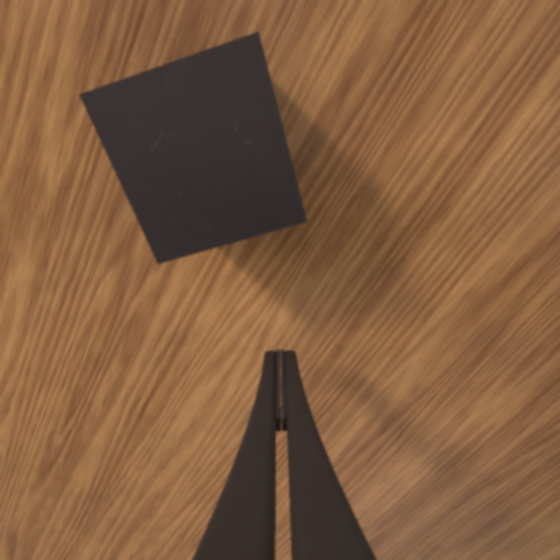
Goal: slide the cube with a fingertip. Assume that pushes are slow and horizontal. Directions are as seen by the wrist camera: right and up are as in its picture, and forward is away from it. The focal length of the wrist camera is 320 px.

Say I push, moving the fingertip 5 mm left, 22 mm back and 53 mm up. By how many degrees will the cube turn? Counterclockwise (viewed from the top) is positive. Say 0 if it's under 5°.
17
